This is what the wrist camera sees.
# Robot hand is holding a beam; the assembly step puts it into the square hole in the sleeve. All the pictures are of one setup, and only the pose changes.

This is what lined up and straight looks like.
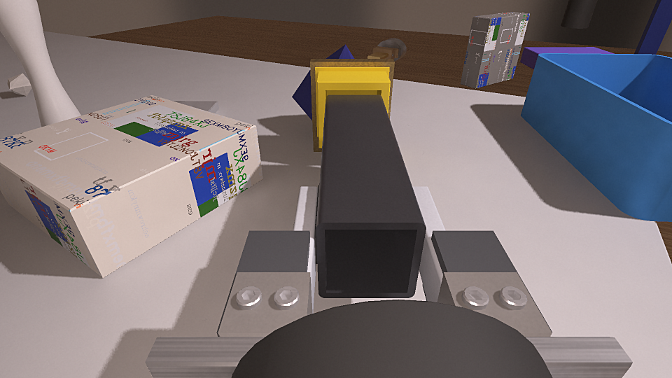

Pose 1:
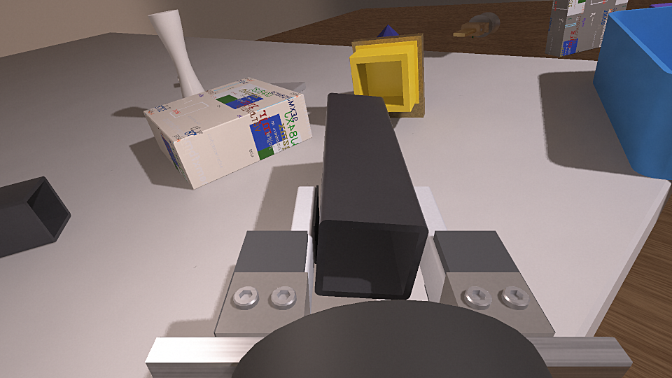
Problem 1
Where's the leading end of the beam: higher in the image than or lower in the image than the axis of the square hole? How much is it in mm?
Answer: Higher, 0.1 mm
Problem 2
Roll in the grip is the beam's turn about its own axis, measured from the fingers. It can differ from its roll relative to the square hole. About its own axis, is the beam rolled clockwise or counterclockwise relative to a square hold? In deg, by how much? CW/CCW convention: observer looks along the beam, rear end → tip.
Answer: Clockwise, 4.7 deg
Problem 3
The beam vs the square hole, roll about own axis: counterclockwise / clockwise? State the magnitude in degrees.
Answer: Clockwise, 13.6 deg
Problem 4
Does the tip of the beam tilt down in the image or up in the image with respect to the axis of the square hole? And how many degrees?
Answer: Down, 3.3 deg
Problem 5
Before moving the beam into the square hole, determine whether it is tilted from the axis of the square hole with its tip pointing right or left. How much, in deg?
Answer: Left, 19.8 deg

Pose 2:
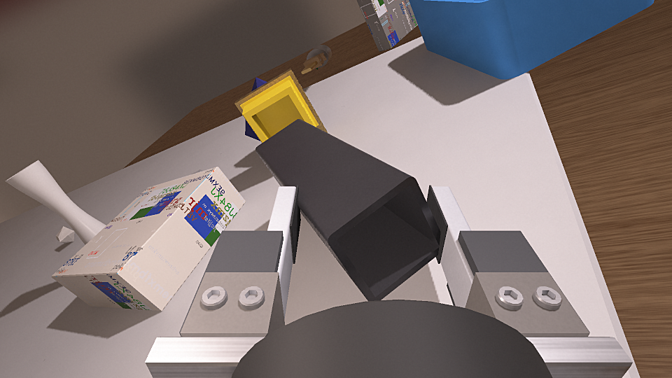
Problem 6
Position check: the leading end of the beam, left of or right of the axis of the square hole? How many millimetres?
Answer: Right, 3.9 mm
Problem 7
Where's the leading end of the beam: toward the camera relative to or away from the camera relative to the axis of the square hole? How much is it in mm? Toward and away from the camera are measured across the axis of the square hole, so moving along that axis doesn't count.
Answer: Toward, 1.7 mm
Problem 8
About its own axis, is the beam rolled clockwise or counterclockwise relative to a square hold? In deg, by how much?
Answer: Counterclockwise, 30.0 deg
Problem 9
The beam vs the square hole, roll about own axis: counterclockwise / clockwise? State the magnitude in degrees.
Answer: Clockwise, 0.2 deg
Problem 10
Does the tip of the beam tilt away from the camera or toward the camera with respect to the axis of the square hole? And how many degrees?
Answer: Away, 6.3 deg
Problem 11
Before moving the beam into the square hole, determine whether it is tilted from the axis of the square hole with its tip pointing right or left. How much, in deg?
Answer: Left, 12.8 deg

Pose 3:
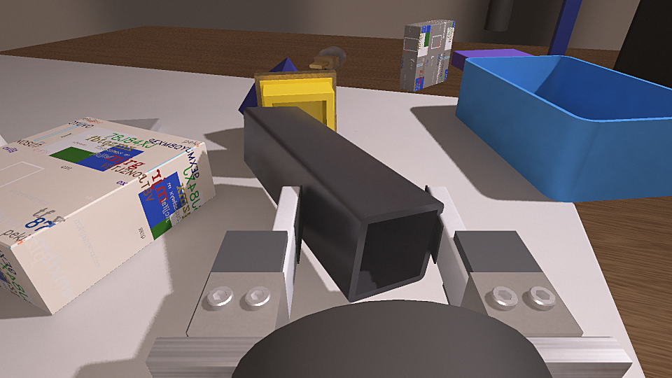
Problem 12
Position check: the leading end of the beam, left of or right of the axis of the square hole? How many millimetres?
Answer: Left, 16.4 mm
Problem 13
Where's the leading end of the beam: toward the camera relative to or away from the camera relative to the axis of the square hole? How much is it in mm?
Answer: Toward, 4.4 mm
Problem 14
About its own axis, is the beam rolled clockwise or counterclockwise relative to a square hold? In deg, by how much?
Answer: Clockwise, 7.4 deg
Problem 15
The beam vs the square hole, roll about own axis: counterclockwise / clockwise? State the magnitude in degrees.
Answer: Clockwise, 8.1 deg
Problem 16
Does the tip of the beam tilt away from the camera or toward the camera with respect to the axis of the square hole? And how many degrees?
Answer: Away, 1.1 deg
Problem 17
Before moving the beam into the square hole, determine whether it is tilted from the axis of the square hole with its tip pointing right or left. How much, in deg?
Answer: Left, 19.5 deg

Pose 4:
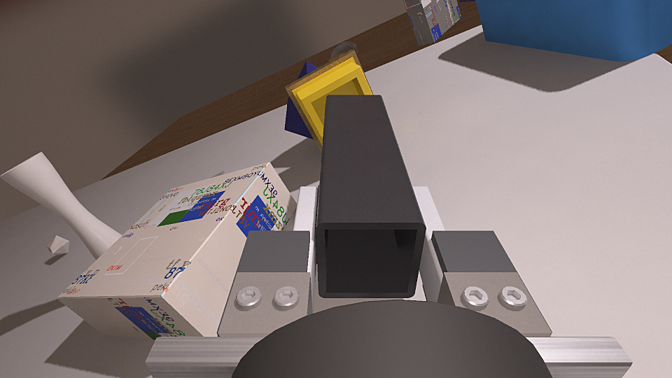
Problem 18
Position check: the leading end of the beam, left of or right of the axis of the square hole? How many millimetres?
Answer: Right, 0.1 mm
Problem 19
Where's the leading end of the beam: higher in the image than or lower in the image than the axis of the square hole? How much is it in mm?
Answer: Higher, 0.1 mm
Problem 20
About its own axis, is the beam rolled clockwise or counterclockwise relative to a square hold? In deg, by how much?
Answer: 0.0 deg
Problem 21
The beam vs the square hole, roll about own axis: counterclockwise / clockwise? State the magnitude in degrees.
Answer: Clockwise, 25.7 deg
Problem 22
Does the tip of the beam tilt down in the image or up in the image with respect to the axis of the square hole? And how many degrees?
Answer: Up, 6.9 deg
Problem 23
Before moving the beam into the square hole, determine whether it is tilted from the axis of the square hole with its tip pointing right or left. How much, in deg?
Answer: Right, 11.4 deg

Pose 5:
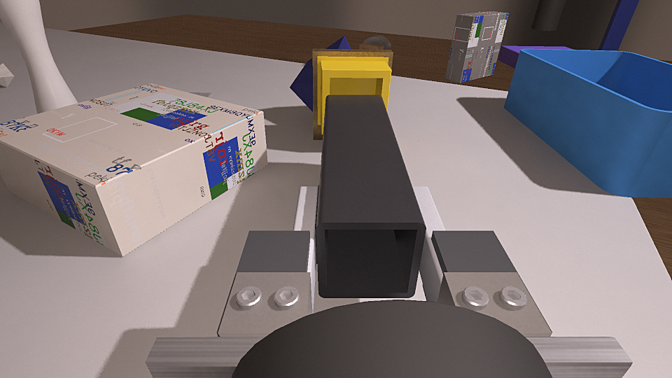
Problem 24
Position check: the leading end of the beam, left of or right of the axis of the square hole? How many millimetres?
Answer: Left, 3.9 mm
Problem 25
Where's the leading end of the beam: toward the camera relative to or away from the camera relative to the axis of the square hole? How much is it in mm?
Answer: Away, 2.2 mm
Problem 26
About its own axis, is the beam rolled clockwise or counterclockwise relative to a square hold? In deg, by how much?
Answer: 0.0 deg
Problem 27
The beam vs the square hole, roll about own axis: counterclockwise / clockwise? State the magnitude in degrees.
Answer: Counterclockwise, 1.5 deg
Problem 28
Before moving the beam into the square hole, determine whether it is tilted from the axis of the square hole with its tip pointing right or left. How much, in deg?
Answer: Right, 3.6 deg
